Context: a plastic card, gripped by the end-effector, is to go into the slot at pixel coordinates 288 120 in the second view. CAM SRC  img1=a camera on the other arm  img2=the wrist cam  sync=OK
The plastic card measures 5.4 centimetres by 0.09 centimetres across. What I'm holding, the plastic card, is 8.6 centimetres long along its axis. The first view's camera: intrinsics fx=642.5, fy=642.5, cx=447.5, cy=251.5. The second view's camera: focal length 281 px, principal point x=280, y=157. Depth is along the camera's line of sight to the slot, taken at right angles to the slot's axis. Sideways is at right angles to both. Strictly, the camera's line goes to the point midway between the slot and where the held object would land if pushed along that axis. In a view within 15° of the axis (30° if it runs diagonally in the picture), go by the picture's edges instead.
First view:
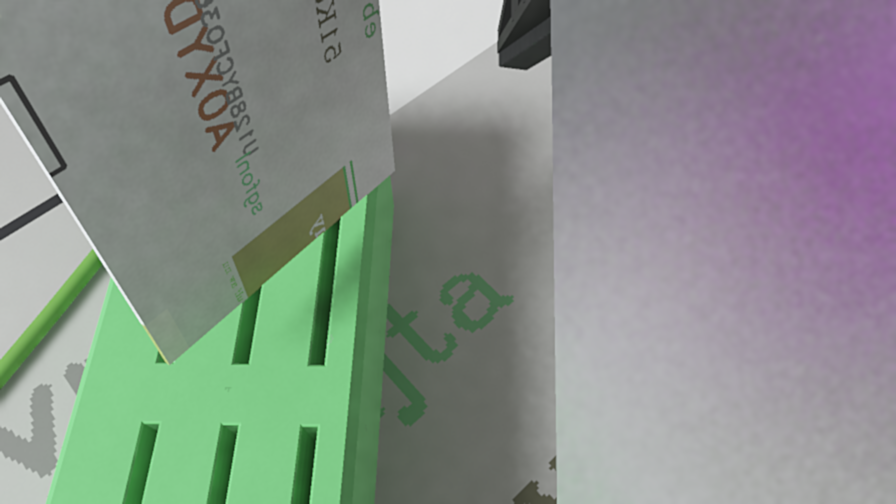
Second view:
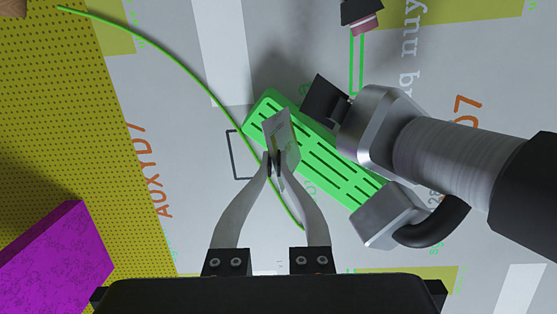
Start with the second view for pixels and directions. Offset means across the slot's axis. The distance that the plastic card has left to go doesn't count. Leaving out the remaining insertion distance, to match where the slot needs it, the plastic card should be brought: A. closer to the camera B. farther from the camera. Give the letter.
A
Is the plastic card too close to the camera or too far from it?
Too far
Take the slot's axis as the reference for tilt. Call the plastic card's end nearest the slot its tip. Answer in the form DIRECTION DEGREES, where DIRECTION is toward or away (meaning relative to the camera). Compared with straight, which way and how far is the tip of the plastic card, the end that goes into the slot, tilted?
away 7
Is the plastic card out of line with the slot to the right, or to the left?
right
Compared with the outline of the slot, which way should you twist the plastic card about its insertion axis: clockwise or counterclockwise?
Twist it counterclockwise.
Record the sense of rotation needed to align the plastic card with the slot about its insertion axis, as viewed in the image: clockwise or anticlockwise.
anticlockwise
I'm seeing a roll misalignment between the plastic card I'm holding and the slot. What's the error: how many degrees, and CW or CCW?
35° CW
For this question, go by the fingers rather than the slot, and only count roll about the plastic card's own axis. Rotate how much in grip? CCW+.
-14°
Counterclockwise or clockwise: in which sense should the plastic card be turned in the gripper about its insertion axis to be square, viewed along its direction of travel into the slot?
Clockwise
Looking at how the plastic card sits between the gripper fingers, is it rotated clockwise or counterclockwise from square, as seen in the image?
Counterclockwise
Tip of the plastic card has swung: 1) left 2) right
2
